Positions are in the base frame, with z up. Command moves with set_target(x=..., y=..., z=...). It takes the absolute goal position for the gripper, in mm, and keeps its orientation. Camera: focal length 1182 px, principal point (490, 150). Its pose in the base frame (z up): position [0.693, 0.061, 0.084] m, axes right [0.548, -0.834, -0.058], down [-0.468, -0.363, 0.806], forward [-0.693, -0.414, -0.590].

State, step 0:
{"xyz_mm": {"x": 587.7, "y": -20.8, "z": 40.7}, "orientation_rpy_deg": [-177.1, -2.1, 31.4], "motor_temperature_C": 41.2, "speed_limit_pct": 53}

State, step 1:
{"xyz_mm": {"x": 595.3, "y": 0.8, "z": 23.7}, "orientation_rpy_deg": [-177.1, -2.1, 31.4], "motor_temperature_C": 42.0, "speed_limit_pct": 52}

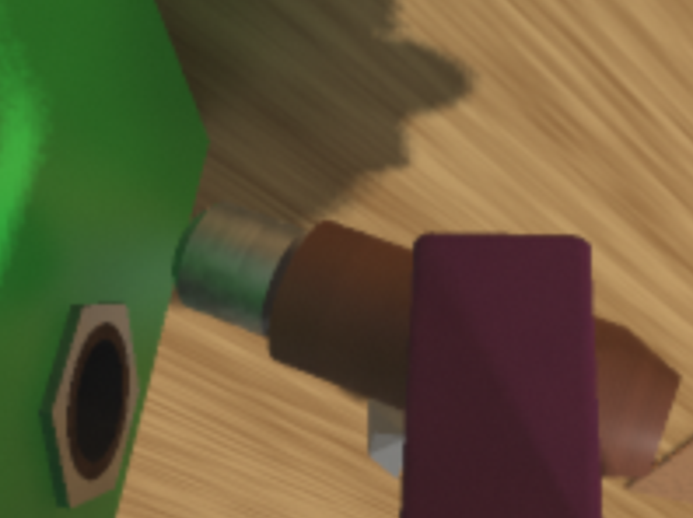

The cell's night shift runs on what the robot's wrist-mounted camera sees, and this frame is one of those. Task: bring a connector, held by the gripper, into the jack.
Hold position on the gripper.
set_target(x=595.3, y=0.8, z=23.7)

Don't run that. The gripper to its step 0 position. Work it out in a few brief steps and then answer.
Now at {"x": 595.3, "y": 0.8, "z": 23.7}
Move by {"x": -7.6, "y": -21.6, "z": 17.0}
x: 595.3 - 7.6 = 587.7
y: 0.8 - 21.6 = -20.8
z: 23.7 + 17.0 = 40.7
Answer: set_target(x=587.7, y=-20.8, z=40.7)

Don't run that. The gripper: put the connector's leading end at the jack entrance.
set_target(x=588.8, y=5.0, z=41.1)
